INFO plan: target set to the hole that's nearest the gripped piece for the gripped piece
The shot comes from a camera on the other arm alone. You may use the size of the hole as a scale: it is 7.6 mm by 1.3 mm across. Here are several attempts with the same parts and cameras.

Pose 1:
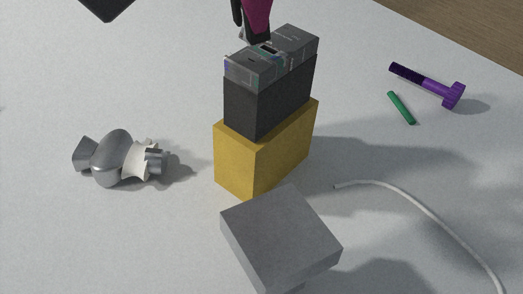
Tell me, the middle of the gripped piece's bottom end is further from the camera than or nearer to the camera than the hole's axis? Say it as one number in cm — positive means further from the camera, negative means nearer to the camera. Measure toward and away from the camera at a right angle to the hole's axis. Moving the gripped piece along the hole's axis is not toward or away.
+0.20

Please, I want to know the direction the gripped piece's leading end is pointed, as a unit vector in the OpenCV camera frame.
[-0.11, 0.59, 0.80]

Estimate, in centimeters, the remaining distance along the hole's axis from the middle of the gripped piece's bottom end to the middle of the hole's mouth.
0.90 cm

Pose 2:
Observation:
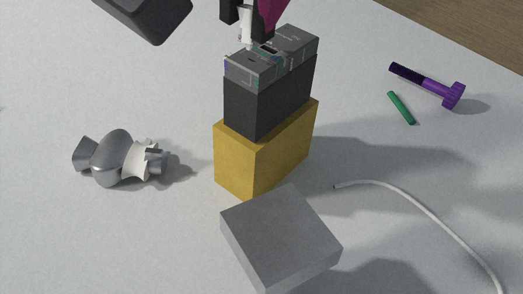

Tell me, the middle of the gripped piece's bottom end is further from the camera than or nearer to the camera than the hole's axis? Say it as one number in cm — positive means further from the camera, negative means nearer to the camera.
-0.33

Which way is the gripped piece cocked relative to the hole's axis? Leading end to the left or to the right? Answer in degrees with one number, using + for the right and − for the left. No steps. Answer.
+3

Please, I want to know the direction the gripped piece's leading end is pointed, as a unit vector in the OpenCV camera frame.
[-0.02, 0.83, 0.55]

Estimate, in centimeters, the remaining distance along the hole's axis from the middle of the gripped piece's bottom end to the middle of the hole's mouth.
0.92 cm

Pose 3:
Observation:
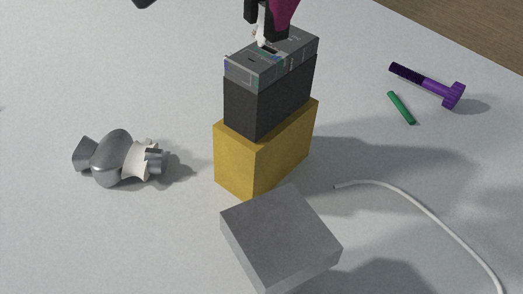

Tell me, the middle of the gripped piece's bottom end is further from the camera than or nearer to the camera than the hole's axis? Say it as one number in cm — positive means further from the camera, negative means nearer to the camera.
-0.12

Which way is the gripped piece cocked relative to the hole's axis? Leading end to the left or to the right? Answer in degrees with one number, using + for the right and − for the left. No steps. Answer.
-10

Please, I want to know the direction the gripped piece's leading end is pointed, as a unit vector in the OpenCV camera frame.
[-0.23, 0.71, 0.67]

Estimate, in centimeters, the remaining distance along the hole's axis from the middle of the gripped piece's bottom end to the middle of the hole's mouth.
1.10 cm

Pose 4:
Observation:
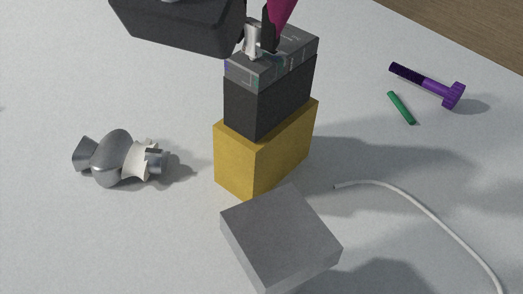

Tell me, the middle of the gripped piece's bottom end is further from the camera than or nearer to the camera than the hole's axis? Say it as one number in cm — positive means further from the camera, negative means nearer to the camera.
-0.01

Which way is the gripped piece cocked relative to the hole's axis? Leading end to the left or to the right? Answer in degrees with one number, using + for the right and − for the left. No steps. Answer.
0

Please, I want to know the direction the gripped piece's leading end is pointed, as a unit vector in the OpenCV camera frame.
[-0.07, 0.70, 0.71]

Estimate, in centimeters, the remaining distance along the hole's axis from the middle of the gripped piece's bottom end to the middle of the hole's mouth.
0.02 cm

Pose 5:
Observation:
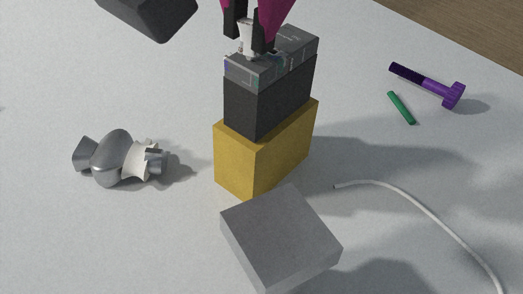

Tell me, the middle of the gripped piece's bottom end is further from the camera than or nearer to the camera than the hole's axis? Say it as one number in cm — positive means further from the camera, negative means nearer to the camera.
-0.18

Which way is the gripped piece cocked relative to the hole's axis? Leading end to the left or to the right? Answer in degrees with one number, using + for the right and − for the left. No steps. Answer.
+3

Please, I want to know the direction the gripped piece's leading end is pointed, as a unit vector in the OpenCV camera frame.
[-0.01, 0.72, 0.69]

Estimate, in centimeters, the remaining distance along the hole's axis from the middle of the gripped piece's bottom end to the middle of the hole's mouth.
0.11 cm

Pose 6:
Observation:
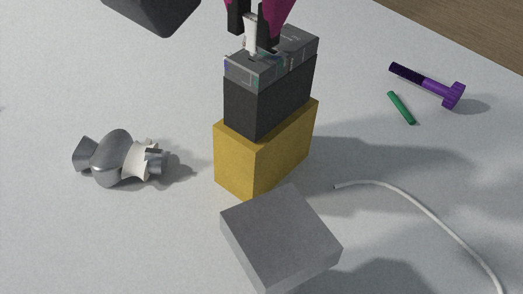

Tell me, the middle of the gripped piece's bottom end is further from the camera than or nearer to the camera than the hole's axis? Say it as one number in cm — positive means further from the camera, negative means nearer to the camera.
0.00

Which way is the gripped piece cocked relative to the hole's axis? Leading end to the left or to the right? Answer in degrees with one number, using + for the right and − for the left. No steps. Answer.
0

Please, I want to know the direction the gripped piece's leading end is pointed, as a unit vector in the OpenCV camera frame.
[-0.06, 0.71, 0.71]

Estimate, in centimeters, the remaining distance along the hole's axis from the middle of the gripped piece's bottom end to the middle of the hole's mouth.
0.33 cm

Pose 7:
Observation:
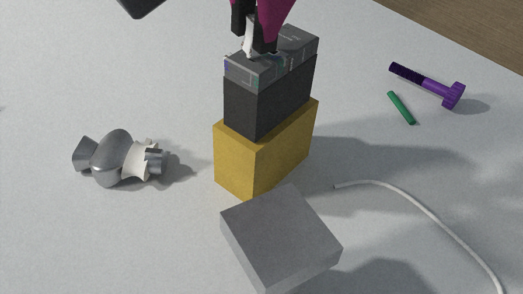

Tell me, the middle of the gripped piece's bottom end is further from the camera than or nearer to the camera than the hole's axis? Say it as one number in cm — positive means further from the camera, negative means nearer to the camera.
+0.04

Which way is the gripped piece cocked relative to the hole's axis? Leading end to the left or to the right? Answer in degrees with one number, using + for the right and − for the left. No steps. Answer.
-8

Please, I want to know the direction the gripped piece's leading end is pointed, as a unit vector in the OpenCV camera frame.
[-0.20, 0.71, 0.68]

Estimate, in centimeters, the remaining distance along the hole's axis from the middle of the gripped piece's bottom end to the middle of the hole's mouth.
0.16 cm
